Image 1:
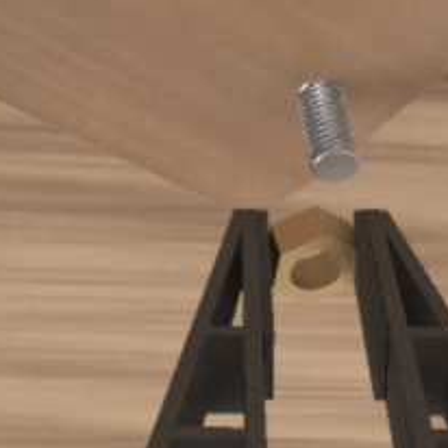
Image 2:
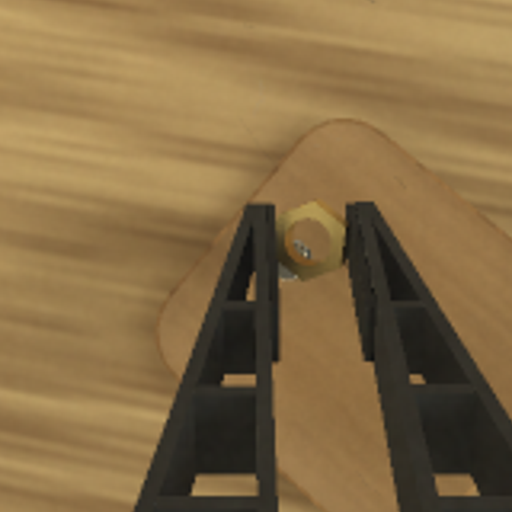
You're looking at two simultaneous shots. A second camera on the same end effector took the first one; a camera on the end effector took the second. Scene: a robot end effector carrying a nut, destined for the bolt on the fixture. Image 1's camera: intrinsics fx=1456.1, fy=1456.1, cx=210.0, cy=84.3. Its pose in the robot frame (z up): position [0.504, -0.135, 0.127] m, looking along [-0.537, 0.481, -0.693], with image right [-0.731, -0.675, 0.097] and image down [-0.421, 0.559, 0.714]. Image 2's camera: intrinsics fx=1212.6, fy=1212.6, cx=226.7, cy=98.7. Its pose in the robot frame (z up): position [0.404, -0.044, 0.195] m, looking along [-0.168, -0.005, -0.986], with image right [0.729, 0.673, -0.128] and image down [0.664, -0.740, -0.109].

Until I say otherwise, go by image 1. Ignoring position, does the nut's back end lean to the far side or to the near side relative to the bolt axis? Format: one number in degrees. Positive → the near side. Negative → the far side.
6
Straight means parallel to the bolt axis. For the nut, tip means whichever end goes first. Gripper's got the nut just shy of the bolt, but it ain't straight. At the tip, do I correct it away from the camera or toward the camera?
Toward
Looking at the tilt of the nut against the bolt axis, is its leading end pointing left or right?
left
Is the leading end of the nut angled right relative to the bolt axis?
no
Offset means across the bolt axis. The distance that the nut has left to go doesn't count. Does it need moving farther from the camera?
No.
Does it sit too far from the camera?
Yes.
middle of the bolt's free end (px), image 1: (335, 168)
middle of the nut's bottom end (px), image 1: (305, 239)
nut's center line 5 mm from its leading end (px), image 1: (317, 269)
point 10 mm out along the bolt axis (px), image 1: (349, 234)
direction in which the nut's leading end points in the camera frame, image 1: [-0.22, -0.61, 0.76]
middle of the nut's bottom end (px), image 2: (314, 237)
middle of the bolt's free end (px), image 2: (287, 260)
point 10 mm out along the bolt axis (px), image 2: (281, 262)
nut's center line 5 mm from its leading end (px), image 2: (308, 241)
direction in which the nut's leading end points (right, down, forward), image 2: [0.25, -0.01, 0.97]
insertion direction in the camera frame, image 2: [0.13, 0.11, 0.99]
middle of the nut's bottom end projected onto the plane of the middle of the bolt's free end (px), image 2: (317, 237)
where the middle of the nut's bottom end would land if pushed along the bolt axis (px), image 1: (296, 189)
